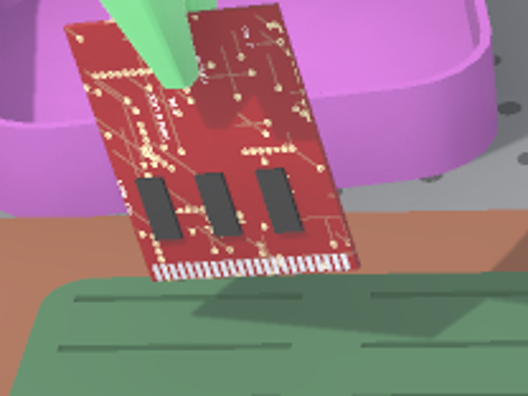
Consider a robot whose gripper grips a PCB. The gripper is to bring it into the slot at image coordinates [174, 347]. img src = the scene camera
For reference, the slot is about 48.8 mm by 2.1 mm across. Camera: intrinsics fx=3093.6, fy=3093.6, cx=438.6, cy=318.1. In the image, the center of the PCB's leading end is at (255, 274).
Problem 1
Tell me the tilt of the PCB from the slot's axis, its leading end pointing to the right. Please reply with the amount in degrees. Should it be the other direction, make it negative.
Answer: 10
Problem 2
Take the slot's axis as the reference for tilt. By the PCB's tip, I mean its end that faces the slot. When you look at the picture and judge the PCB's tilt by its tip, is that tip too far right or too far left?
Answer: The tip is too far right.
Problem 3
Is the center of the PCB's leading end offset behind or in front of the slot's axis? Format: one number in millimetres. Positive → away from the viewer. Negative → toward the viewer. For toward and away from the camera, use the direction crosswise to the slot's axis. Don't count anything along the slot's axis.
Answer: -3
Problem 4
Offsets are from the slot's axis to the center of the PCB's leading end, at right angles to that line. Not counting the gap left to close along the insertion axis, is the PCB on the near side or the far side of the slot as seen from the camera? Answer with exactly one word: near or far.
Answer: near
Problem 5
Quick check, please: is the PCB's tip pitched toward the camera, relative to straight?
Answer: Yes
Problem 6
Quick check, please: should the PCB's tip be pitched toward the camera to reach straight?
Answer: No
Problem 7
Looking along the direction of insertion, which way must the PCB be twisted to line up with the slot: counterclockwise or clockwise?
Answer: counterclockwise
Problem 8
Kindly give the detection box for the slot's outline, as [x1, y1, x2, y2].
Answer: [56, 342, 292, 351]
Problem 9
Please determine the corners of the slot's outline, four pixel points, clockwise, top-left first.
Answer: (58, 345), (292, 342), (290, 349), (56, 351)
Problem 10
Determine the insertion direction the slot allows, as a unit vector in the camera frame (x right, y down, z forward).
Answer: [0.08, 0.82, 0.57]
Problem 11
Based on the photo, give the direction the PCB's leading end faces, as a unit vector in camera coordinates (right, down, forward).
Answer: [0.26, 0.86, 0.43]
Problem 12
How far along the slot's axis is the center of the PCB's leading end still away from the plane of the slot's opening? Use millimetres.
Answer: 17 mm
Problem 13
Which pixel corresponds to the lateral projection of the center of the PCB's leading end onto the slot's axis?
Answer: (163, 279)
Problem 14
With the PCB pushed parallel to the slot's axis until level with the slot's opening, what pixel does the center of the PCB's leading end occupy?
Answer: (264, 342)
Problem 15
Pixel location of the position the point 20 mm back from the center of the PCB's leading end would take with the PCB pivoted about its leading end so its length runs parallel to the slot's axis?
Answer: (243, 191)
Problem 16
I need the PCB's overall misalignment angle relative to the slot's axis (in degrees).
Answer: 13
